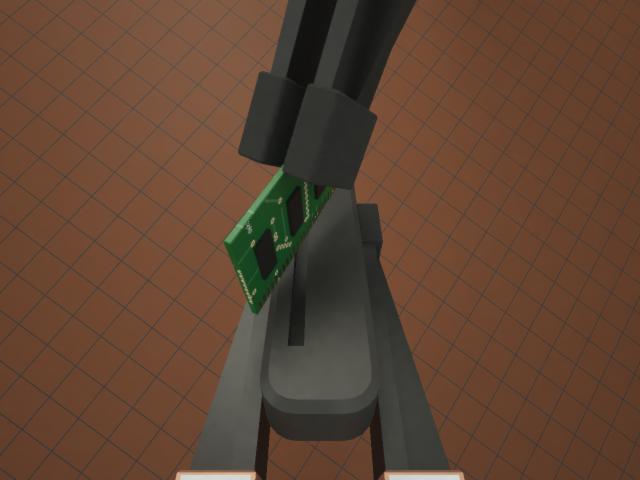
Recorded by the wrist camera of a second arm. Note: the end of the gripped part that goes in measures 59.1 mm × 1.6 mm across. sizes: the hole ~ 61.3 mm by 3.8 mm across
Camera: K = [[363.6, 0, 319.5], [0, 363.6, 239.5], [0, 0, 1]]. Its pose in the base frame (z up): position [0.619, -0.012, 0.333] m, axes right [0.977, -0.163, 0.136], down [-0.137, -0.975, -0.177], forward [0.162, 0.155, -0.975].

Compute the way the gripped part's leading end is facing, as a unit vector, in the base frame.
[0.07, -0.45, -0.89]
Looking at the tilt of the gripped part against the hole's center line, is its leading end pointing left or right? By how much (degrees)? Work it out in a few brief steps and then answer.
Leading end at [307, 229]
10 mm back along its center line: [306, 207]
If it were straight, that would be at [306, 201]
The difference has a component of 1.2 px left
At about 3.66 px/mm, that's 1.2 / 3.66 = 0.3 mm
Its tail end leans asin(0.3 / 10) = 2° that way, so its leading end points right
Answer: right, 2°
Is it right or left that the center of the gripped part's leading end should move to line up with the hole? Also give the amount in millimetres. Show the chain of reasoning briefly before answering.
Leading end at [307, 229], hole at [301, 256]
Gap along the axis ≈ 6.7 mm
Pushed straight in, it lands at [308, 246]
Its miss has a component of 7.5 px right
Scale that way ≈ 3.33 px/mm
Offset = 7.5 / 3.33 = 2.3 mm
Answer: left, 2.3 mm
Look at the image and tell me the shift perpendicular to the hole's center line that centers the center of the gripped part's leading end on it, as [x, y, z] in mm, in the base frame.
[-2.9, -2.8, 2.4]
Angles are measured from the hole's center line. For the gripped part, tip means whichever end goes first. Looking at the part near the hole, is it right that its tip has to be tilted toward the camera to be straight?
Yes
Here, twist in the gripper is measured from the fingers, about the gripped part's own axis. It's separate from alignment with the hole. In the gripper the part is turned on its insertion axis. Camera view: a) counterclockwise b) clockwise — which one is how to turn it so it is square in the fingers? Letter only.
b
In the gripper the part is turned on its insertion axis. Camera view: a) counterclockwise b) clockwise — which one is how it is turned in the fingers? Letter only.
a
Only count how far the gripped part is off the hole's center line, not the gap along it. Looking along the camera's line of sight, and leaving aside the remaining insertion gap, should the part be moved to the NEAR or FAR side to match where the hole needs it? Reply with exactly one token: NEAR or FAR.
NEAR
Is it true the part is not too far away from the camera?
No
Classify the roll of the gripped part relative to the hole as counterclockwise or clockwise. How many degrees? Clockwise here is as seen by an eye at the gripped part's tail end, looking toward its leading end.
clockwise, 26°
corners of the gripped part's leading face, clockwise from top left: [344, 167], [348, 168], [259, 312], [254, 309]
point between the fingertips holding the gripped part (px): [296, 172]
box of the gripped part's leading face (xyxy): [254, 167, 348, 312]
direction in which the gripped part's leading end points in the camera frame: [0.02, 0.59, 0.81]
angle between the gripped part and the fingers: 43°
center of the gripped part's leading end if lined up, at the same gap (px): [300, 238]
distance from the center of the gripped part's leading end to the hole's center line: 4.7 mm
